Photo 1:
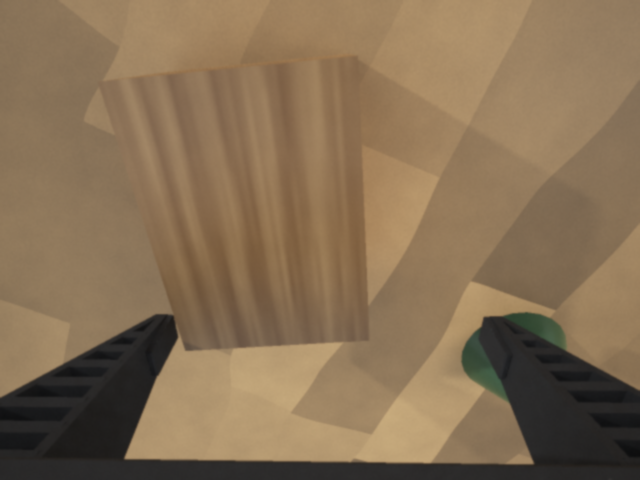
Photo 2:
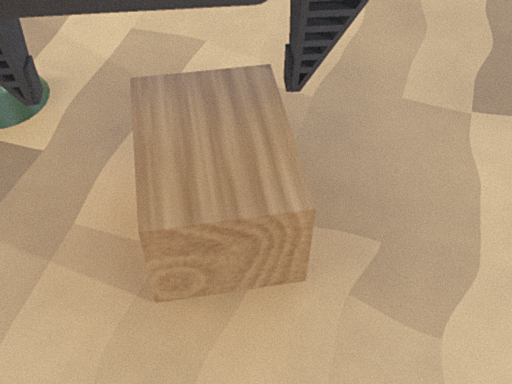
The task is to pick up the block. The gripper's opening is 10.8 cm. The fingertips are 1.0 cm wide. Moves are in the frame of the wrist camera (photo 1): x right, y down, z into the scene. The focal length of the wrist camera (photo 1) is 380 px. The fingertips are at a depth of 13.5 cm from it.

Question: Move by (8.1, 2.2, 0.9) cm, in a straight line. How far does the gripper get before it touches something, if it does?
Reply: About 0.7 cm
